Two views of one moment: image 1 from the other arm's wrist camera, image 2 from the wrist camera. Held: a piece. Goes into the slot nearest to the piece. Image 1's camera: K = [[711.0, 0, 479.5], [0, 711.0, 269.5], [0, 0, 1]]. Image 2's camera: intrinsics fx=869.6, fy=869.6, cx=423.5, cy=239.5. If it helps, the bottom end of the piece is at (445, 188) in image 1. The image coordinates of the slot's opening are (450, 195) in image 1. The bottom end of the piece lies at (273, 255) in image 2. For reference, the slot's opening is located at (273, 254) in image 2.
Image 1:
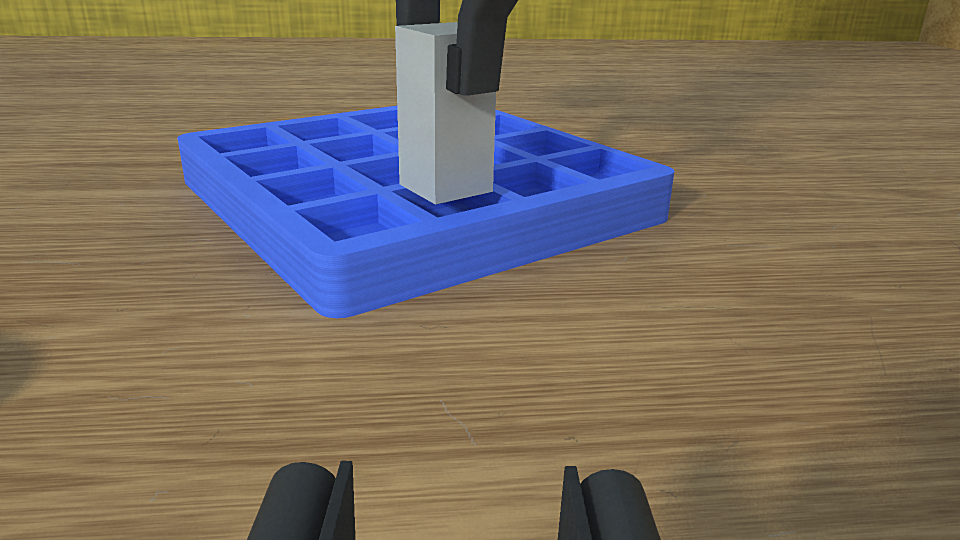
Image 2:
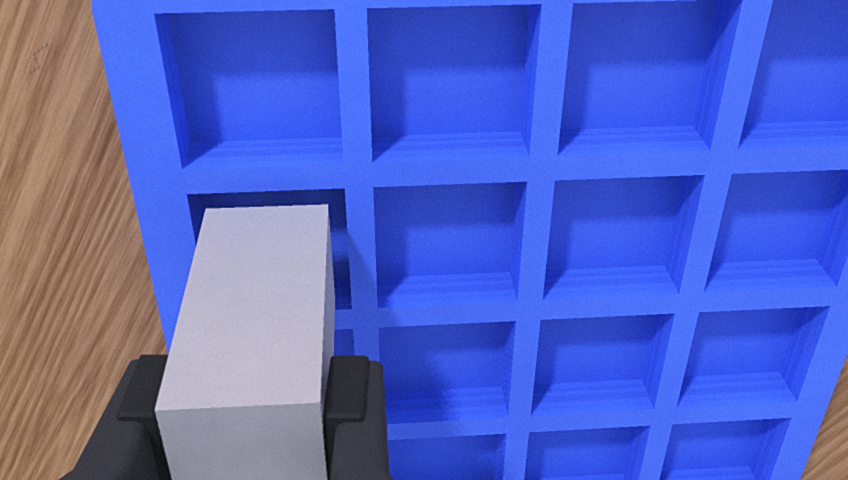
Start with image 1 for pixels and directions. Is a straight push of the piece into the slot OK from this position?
Yes. It's lined up and straight, so guide it straight in.

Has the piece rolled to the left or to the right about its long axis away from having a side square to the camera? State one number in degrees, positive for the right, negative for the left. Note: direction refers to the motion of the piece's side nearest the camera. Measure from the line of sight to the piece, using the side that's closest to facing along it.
33.1
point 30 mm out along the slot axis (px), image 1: (451, 114)
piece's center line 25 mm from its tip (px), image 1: (445, 120)
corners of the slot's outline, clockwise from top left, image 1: (391, 191), (462, 176), (512, 200), (437, 217)
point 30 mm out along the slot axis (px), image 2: (263, 348)
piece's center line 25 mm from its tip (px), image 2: (263, 333)
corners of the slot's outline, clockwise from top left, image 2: (186, 194), (344, 188), (351, 309), (208, 315)
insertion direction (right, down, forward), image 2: [-0.08, -0.57, 0.82]
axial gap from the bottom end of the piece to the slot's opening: 3 mm
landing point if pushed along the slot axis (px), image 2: (274, 246)
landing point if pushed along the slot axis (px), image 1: (445, 196)
